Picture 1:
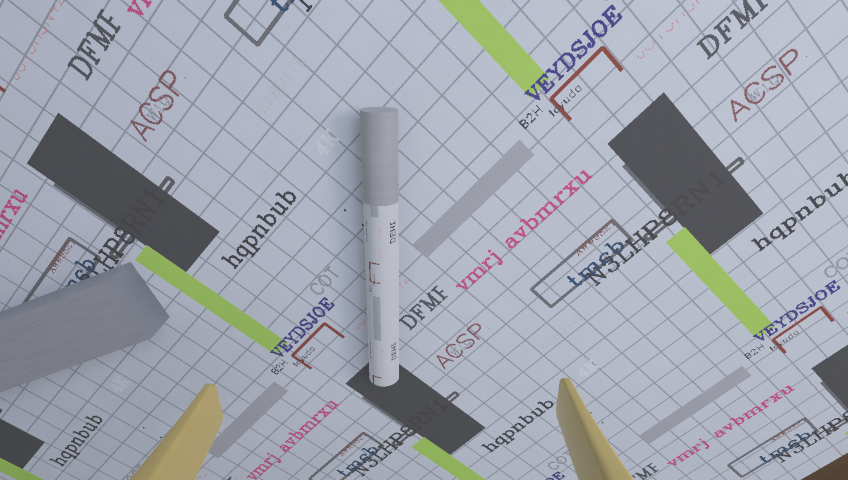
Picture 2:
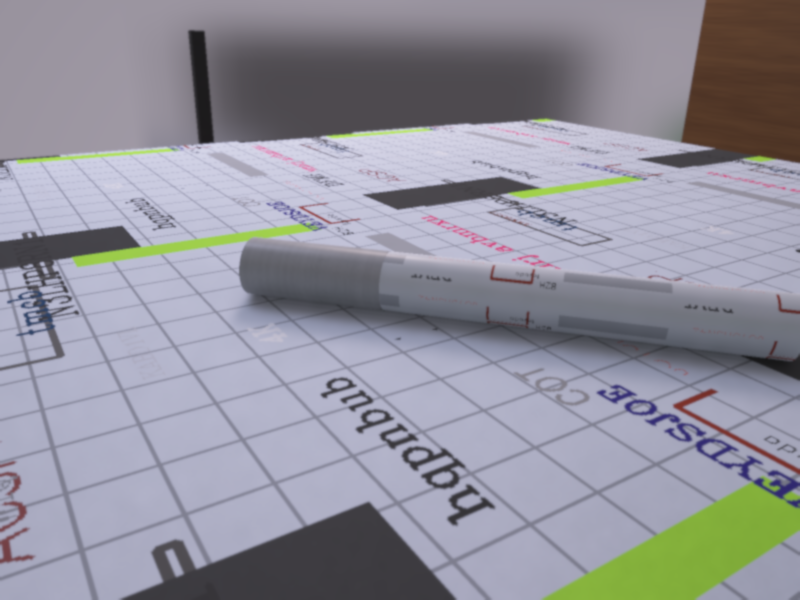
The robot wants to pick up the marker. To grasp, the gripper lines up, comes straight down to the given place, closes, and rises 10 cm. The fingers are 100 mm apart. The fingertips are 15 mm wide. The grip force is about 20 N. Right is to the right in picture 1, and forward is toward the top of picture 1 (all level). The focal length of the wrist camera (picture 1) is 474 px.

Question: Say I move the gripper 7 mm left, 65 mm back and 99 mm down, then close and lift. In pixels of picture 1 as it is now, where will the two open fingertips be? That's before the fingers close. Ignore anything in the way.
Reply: (297, 364) and (481, 361)

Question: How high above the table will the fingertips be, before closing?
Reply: 4 mm

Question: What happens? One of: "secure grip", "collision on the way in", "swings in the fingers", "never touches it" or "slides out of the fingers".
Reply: secure grip
